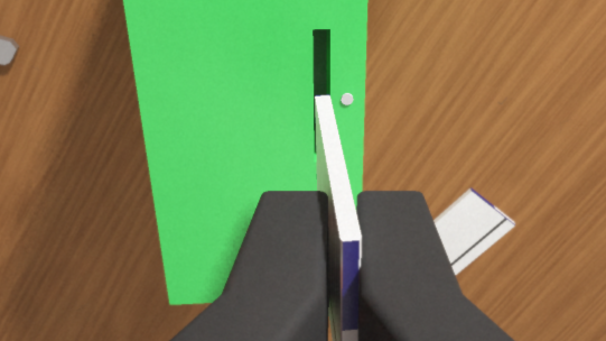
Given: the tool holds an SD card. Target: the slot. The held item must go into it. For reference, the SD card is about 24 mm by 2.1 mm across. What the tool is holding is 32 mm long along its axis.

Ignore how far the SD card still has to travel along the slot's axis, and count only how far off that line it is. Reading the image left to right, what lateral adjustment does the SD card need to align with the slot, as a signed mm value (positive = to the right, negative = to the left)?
+0.8 mm
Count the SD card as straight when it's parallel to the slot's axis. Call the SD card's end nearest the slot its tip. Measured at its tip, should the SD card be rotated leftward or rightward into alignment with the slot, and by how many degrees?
Rightward, 2°
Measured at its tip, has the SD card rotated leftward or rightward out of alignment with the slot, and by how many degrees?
Leftward, 2°
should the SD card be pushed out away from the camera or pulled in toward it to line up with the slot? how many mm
pulled in toward the camera, 4.4 mm
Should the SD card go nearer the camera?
Yes
